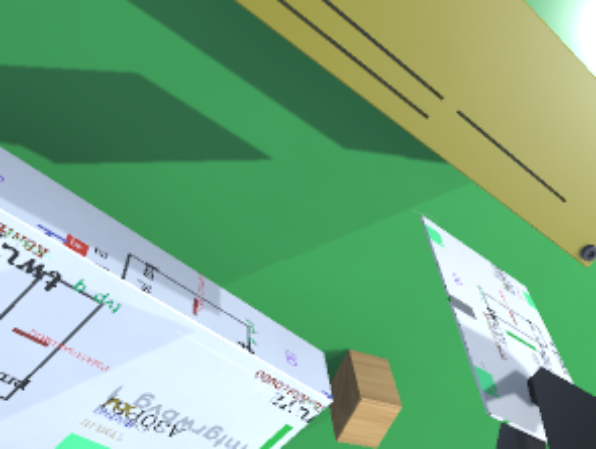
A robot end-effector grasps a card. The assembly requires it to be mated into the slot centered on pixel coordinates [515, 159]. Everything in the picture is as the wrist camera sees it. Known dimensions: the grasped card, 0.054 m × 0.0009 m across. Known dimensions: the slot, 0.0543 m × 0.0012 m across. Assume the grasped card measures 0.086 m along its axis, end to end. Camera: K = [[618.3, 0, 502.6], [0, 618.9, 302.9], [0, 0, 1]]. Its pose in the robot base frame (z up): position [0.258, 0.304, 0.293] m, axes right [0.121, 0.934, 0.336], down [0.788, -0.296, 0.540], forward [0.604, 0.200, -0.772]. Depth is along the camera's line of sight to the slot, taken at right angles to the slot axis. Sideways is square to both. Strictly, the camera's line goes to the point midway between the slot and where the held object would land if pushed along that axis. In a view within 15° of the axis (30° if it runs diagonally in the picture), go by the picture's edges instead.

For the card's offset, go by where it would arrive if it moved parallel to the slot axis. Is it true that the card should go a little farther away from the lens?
No
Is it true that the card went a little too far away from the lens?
Yes
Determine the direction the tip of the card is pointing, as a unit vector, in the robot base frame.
[-0.10, 0.07, -0.99]
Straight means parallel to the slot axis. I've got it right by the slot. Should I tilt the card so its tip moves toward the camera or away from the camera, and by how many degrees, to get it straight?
Tip away from the camera, 3°
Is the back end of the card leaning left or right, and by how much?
Left, 6°
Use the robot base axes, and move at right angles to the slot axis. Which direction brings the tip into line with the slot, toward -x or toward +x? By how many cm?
-x, 2.99 cm
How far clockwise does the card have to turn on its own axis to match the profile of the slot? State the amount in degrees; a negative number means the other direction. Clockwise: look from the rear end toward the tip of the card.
-1
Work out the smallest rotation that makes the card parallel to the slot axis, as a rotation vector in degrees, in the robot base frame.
[-4, -6, 0]
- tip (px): (476, 254)
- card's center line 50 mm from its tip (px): (517, 350)
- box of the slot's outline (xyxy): [458, 111, 564, 201]
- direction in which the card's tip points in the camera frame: [-0.28, -0.63, 0.72]
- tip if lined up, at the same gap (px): (518, 163)
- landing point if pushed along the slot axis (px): (474, 250)
